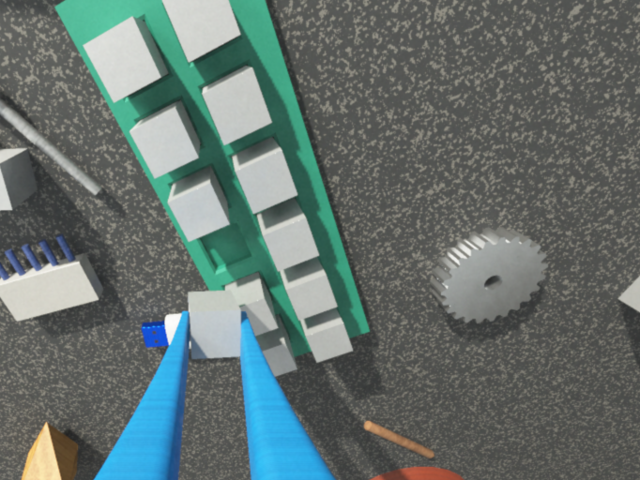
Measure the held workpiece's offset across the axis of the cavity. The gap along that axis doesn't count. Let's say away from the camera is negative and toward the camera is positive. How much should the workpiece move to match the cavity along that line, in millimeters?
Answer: +13.4 mm

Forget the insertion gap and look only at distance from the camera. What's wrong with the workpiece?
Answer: Too far from the camera.

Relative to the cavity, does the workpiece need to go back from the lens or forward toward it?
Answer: Forward toward the lens, 13.4 mm.

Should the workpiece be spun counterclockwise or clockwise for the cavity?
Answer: Counterclockwise

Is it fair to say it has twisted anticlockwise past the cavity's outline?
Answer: No

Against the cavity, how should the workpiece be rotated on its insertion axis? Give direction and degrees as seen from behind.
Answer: Anticlockwise 24°

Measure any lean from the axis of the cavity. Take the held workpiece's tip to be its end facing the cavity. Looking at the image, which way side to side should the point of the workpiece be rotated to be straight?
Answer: Right

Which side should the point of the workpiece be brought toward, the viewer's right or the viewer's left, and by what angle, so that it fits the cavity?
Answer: The viewer's right, 5°

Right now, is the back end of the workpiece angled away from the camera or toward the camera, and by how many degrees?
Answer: Toward the camera, 16 degrees

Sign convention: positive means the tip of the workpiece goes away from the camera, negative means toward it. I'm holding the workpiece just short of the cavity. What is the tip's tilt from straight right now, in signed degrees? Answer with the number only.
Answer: 16

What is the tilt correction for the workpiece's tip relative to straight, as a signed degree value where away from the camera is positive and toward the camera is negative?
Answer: -16°

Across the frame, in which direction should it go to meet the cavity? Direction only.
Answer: right

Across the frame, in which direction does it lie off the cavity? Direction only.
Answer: left
